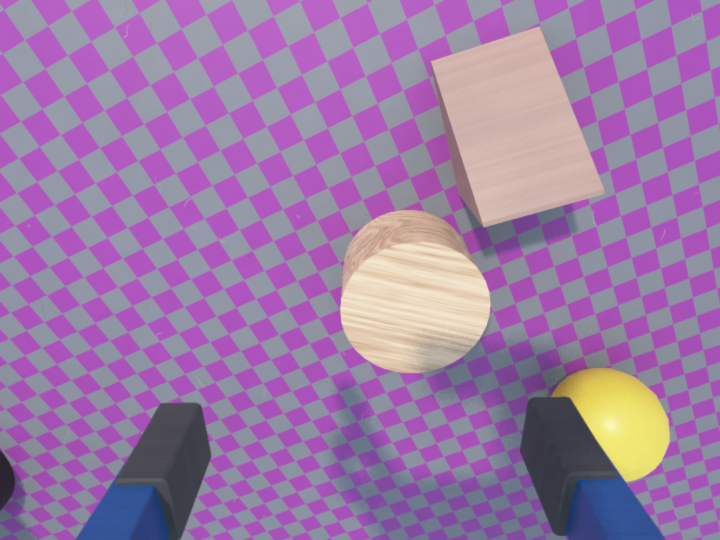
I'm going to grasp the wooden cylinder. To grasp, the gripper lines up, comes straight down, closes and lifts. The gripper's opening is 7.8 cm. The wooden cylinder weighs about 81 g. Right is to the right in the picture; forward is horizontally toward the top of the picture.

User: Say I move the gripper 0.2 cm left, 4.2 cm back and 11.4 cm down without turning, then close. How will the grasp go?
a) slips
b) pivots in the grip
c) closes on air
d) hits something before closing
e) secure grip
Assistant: d
